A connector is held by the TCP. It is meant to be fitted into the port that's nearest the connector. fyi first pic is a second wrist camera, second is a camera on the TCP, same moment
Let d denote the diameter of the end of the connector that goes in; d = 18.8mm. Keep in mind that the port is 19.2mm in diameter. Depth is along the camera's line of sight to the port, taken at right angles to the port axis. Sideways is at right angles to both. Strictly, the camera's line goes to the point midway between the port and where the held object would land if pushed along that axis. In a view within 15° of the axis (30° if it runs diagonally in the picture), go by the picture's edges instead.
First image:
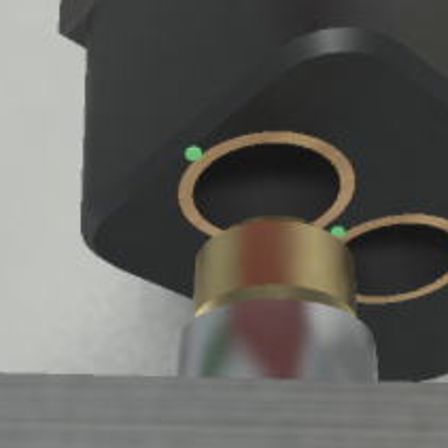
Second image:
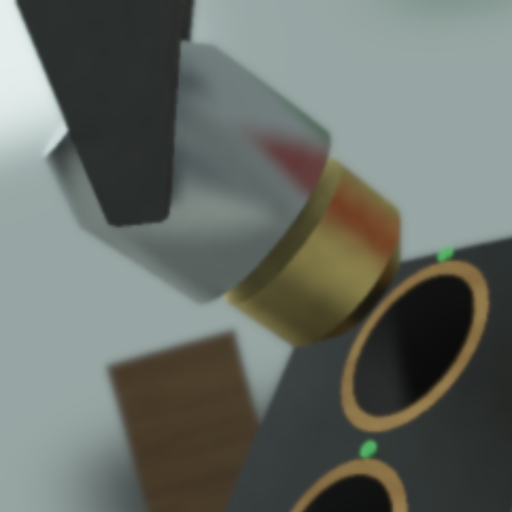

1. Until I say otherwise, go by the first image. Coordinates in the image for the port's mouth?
x=266, y=192
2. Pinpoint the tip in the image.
x=274, y=247
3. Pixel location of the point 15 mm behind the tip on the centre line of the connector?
x=274, y=357
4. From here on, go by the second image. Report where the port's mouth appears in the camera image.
x=411, y=343
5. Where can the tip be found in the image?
x=358, y=287
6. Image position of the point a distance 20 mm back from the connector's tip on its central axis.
x=212, y=181
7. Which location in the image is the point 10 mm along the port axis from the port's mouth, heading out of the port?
x=347, y=297
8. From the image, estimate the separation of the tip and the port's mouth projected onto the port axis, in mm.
10.0 mm
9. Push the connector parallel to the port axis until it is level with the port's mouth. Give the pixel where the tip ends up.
x=421, y=334
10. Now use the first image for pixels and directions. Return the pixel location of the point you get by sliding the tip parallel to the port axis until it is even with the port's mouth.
x=267, y=184
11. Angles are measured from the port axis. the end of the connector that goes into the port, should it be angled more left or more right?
left
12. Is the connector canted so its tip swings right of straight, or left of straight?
Right
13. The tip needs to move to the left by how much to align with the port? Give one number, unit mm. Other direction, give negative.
0.2
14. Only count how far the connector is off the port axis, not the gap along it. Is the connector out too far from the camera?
No
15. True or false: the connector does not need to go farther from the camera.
False
